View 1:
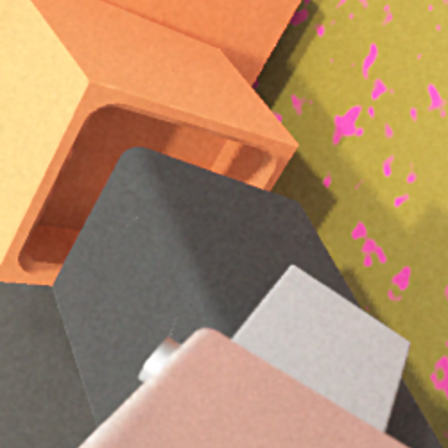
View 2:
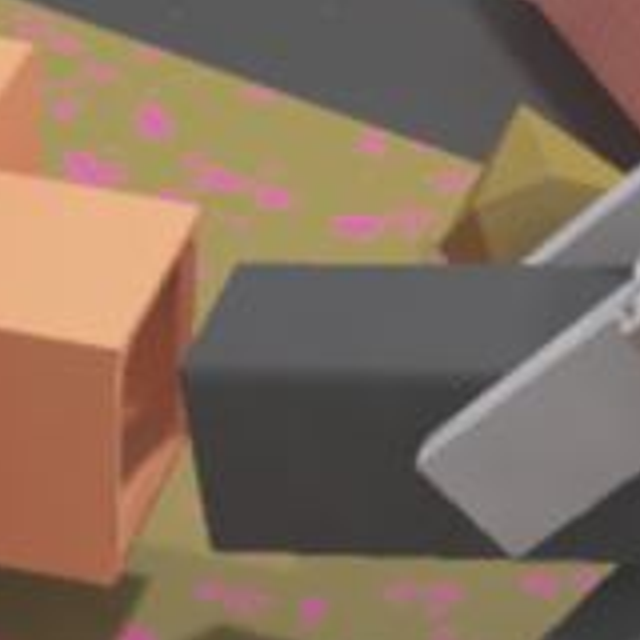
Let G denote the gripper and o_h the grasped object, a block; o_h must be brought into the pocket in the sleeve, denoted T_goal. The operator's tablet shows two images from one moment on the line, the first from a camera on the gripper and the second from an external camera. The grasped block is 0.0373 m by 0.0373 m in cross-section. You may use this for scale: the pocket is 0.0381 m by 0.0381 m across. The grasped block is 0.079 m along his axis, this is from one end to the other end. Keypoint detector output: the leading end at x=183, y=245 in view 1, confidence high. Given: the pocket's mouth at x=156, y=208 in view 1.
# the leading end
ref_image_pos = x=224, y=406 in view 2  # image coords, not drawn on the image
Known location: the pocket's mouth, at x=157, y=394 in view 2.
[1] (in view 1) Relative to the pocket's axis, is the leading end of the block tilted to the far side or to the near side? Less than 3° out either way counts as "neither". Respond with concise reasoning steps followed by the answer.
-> If it were straight, the block would be seen about 49° from end-on
It's seen about 41° from end-on
Its tail end leans 49 - 41 = 8° to the near side, so its leading end points to the far side
=> Far side
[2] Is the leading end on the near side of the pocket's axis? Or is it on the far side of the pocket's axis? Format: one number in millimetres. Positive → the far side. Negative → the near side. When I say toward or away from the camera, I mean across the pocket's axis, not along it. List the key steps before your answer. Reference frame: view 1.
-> View 1: leading end at x=183, y=245, pocket at x=156, y=208
View 2: leading end at x=224, y=406, pocket at x=157, y=394
Let g be the gap along the axis, d the offset away from view 1's camera, and s the offset to the right in view 1
s ≈ 0.0 mm
In view 1 it looks 8.5 mm out along the axis: 0.72 g + 0.69 d = 8.5
In view 2 it looks 0.0 mm across the axis (down is positive): 1.0 d + 0.08 s = 0.0
Solving: g = 11.8 mm, d = 0.0 mm
=> 0.0
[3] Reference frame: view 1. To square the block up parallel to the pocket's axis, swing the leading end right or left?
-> Left
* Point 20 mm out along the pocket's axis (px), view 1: x=202, y=273
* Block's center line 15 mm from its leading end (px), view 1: x=205, y=294
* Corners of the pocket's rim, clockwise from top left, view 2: x=192, y=242, x=184, y=426, x=121, y=549, x=127, y=358
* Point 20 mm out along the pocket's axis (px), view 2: x=271, y=414
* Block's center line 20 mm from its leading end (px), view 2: x=338, y=408
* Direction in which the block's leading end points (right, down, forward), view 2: [-0.97, -0.01, 0.23]
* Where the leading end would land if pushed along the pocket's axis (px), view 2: x=157, y=394
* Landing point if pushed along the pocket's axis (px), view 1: x=156, y=208
